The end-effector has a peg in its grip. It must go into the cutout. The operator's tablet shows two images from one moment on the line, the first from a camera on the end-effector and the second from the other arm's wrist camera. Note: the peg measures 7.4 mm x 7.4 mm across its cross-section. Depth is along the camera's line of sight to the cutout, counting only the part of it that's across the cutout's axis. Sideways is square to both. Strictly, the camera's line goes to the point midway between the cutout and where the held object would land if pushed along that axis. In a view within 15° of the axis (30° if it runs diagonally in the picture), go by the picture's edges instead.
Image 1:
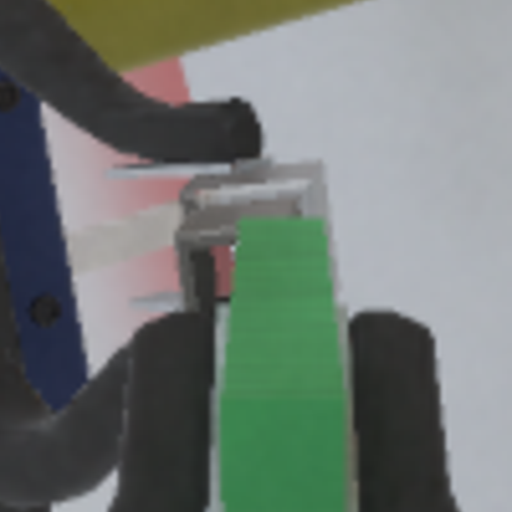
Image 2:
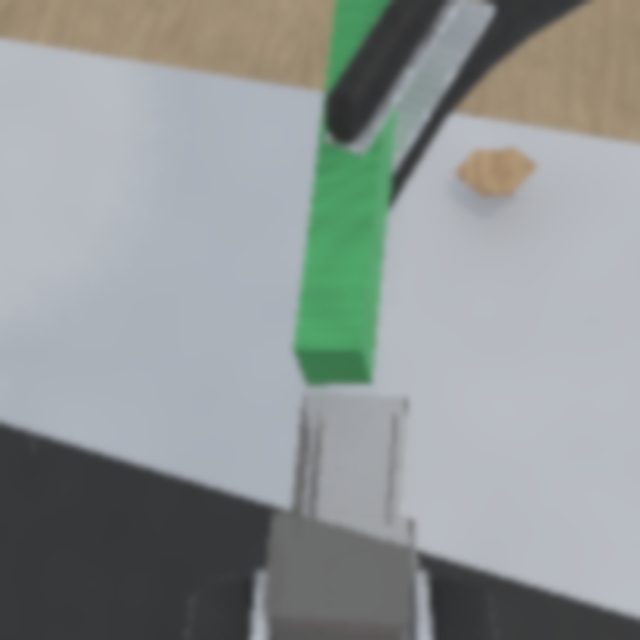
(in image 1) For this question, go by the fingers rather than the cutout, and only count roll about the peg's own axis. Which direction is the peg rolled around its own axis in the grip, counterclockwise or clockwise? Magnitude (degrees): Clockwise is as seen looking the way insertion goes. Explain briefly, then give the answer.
Across its tip, its midline runs from (240, 259) to (324, 259)
Square in the fingers, that would run from (240, 259) to (324, 259)
So it's rolled about 0°
Answer: 0°
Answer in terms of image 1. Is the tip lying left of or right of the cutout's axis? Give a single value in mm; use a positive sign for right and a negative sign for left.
2.5
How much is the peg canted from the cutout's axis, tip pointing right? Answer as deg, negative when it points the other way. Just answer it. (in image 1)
-6
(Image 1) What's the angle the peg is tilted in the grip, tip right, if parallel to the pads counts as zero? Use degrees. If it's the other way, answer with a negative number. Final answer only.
0
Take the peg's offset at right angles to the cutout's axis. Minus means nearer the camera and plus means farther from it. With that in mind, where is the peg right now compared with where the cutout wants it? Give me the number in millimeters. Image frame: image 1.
-6.2 mm
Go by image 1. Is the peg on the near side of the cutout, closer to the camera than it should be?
Yes
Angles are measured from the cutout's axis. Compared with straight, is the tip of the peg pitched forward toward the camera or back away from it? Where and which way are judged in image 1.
The tip is pitched back away from the camera.
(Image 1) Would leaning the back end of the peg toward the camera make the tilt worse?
Yes
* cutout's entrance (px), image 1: (235, 285)
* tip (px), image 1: (282, 259)
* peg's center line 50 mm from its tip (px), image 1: (283, 429)
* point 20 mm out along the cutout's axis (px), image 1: (200, 344)
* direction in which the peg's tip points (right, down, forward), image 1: [0.01, -0.08, 1.00]
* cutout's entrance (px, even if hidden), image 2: (358, 413)
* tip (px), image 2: (333, 368)
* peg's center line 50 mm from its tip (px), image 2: (369, 20)
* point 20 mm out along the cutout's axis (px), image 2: (372, 239)
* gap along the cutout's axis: 7.4 mm
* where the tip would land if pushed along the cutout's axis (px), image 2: (327, 432)
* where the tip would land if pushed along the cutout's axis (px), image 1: (291, 240)
